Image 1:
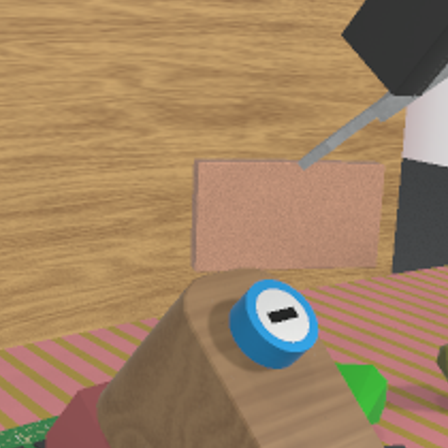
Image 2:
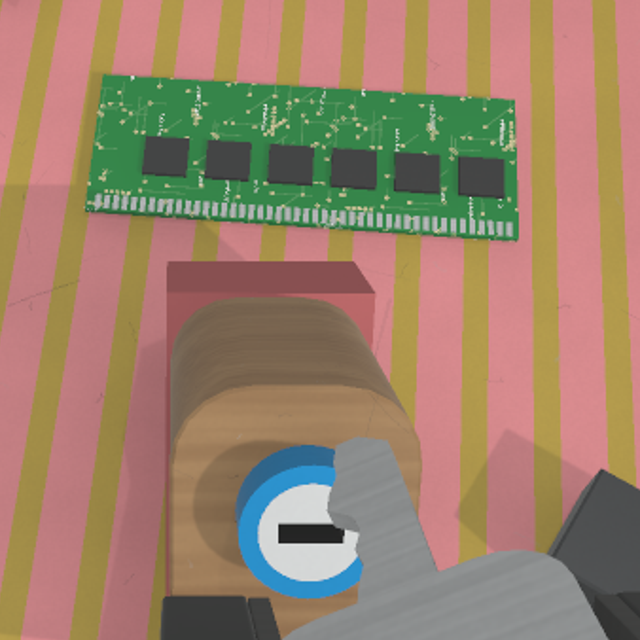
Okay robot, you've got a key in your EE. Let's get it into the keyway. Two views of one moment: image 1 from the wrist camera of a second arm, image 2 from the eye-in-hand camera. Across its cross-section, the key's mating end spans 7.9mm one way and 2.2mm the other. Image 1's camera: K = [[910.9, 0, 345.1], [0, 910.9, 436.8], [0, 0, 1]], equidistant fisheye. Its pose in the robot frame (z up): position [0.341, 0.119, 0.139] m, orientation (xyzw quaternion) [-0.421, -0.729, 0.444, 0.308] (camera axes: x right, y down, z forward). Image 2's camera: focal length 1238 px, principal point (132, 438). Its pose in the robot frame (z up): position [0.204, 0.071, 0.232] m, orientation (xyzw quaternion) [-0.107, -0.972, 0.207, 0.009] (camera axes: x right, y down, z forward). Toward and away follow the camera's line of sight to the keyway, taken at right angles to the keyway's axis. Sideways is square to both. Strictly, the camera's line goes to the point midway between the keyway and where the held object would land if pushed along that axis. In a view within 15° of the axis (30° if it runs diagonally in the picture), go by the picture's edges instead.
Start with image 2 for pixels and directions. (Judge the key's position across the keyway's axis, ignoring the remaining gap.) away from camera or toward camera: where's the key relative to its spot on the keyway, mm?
toward camera, 20 mm
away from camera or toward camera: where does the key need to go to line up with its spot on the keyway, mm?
away from camera, 20 mm
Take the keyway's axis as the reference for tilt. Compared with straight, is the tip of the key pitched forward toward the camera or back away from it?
The tip is pitched forward toward the camera.
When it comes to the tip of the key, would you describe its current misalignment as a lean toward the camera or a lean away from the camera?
Toward
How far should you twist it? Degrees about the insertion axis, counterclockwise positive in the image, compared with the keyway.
-26
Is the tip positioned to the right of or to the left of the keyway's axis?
Right
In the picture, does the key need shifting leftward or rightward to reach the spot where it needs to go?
It needs shifting leftward.
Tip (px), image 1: (302, 164)
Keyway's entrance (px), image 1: (282, 315)
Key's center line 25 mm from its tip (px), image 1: (386, 102)
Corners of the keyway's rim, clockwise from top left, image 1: (266, 313), (293, 306), (299, 317), (272, 324)
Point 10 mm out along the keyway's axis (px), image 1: (307, 290)
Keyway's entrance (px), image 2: (311, 533)
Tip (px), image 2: (350, 449)
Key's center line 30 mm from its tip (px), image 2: (407, 627)
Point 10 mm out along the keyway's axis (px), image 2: (319, 566)
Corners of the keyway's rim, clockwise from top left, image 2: (278, 523), (344, 523), (343, 543), (278, 543)
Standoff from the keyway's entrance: 27 mm
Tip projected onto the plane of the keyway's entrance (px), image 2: (321, 375)
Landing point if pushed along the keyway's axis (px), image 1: (238, 237)
